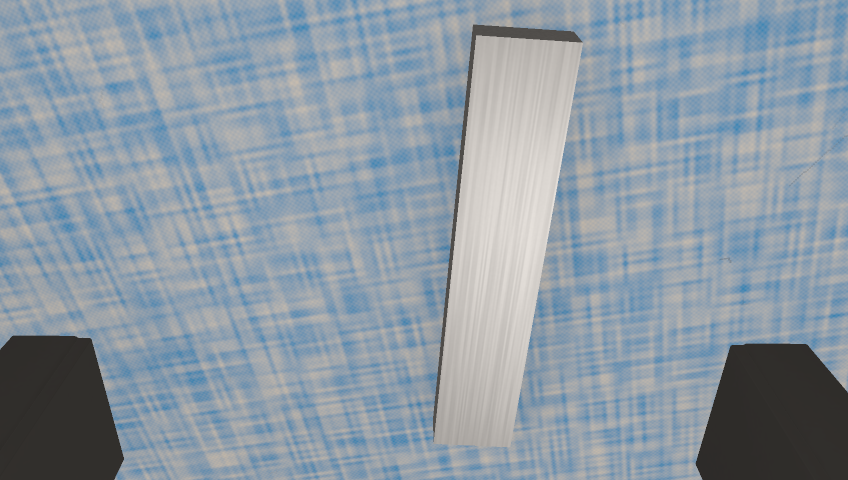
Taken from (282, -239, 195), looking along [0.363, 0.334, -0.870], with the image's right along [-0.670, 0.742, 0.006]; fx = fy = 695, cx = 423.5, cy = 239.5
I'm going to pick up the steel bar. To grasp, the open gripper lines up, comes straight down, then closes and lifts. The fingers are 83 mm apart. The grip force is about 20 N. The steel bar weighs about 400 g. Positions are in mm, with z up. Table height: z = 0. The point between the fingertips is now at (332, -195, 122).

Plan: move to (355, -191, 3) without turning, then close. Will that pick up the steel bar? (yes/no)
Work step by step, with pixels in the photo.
Open fingertips: (237, 173) and (513, 177)
Their height above the table: 3 mm
Way in: a finger hits the steel bar at (525, 156).
Answer: no

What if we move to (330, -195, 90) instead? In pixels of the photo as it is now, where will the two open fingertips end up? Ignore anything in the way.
(189, 264) and (658, 270)

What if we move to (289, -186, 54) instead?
(387, 68) and (789, 74)
